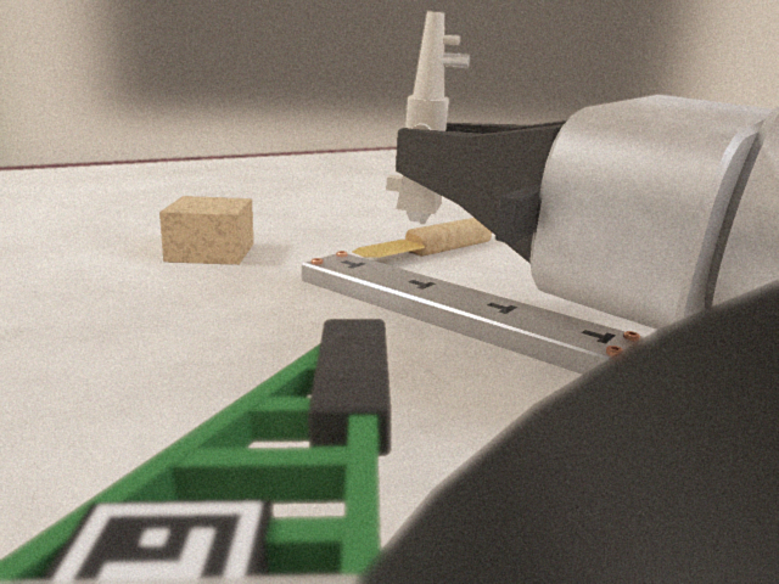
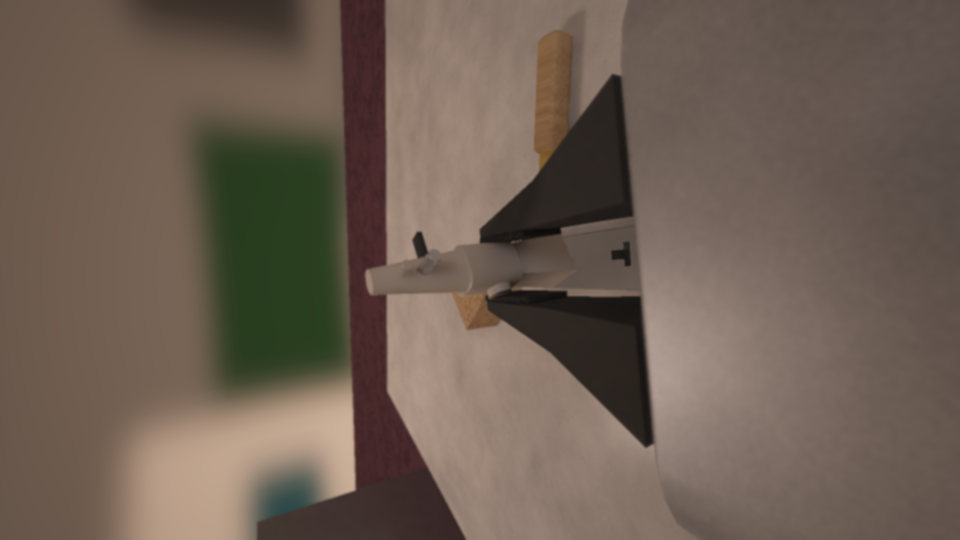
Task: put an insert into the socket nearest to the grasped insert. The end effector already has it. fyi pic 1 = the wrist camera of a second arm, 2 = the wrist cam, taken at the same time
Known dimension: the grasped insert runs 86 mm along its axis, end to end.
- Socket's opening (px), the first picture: (419, 283)
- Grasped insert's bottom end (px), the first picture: (418, 221)
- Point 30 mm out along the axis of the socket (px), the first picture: (423, 220)
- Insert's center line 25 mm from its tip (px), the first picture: (422, 165)
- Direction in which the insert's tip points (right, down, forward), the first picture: [-0.06, 0.91, 0.41]
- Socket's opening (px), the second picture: (620, 254)
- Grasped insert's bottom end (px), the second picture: (567, 258)
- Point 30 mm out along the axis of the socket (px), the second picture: (570, 257)
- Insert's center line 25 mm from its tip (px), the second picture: (522, 263)
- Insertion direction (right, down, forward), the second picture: [0.88, -0.07, 0.47]
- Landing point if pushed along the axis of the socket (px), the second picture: (615, 255)
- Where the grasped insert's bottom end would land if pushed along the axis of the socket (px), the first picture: (414, 282)
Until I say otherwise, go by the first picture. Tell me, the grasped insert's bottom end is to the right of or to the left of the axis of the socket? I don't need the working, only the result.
Left
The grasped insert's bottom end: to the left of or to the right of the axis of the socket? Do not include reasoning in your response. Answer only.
Left
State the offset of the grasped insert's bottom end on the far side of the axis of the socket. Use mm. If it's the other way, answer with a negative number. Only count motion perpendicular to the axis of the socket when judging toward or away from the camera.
1.6
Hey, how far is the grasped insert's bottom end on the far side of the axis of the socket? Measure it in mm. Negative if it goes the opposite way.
1.6
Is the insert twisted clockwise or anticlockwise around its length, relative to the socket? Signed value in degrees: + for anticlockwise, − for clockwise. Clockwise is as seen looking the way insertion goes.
25
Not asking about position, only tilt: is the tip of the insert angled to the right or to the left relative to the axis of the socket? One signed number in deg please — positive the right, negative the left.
-1
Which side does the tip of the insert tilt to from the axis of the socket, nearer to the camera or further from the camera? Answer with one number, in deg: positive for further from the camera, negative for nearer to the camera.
4
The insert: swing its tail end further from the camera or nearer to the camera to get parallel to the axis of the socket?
Further
